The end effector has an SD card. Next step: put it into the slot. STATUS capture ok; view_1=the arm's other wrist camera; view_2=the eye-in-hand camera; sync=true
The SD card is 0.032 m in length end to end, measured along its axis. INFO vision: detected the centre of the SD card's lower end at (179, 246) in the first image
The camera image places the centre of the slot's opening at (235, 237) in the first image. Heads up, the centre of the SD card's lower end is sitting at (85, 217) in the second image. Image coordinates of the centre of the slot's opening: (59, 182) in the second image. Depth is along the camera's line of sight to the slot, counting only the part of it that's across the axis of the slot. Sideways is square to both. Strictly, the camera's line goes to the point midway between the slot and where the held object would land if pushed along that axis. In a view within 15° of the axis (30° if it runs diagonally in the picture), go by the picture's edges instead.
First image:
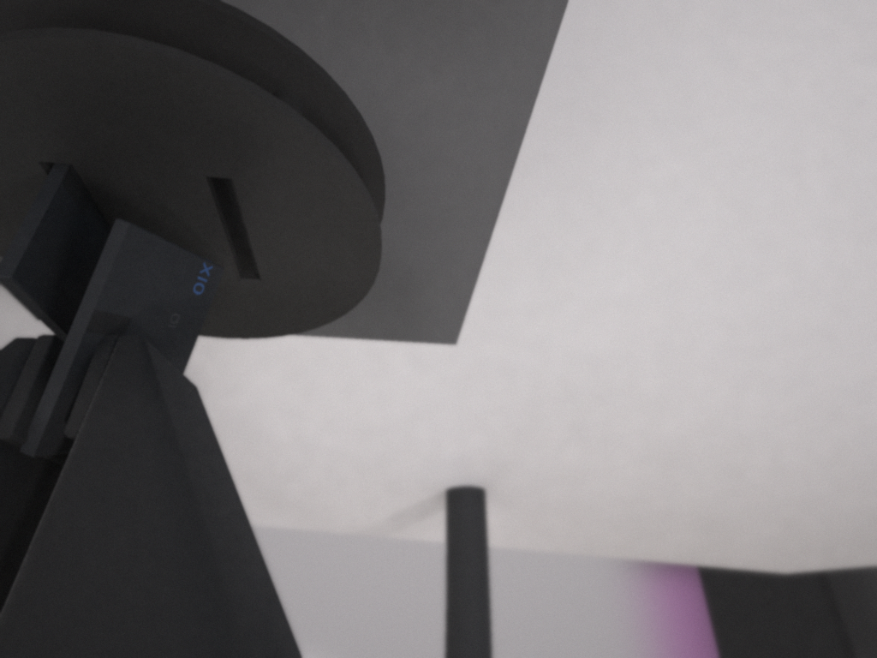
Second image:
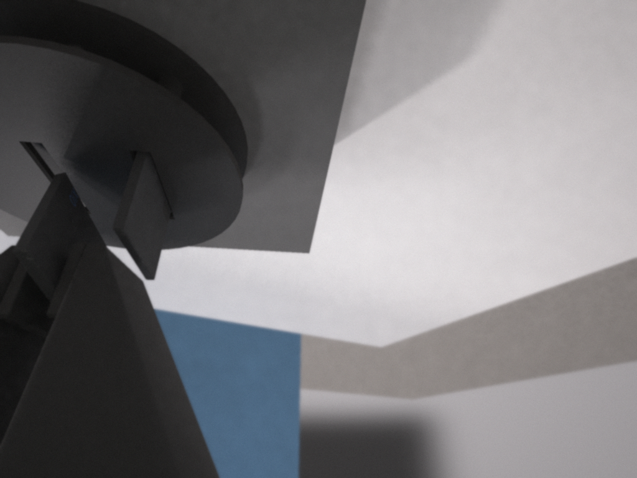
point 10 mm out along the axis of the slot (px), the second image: (44, 216)
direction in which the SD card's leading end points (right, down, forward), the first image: [0.33, -0.94, 0.08]
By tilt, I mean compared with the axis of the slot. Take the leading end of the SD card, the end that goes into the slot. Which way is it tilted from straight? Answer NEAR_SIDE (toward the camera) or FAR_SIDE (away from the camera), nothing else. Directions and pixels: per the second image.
FAR_SIDE
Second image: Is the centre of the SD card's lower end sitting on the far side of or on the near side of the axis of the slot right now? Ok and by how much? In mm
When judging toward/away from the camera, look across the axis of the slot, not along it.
far side, 0.7 mm
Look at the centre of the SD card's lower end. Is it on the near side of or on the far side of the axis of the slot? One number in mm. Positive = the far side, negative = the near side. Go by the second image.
0.7
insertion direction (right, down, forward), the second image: [0.00, -0.86, 0.51]
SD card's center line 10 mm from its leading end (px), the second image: (79, 238)
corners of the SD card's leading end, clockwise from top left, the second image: (55, 174), (65, 171), (111, 254), (103, 257)
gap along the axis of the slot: 6.6 mm
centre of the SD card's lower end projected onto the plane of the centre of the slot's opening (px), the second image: (94, 196)
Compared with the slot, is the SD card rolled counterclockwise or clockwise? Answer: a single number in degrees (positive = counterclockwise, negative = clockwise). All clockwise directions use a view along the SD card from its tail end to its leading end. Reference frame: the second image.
9
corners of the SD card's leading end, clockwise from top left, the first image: (116, 217), (130, 222), (225, 268), (214, 264)
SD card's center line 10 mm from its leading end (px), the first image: (154, 307)
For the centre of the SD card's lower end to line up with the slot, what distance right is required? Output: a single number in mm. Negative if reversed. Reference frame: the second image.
-7.7
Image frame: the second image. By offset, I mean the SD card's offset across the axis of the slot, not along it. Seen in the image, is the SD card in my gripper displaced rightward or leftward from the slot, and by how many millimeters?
Rightward, 7.7 mm
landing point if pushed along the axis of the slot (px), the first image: (189, 214)
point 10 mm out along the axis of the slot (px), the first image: (222, 285)
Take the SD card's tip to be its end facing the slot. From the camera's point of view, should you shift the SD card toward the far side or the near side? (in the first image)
The far side
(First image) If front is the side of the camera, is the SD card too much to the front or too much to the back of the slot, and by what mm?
Too much to the front, 1.9 mm.
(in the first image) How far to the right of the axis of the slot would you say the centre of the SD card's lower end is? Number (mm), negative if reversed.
-7.5
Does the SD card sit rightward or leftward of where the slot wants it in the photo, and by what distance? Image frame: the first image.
Leftward, 7.5 mm
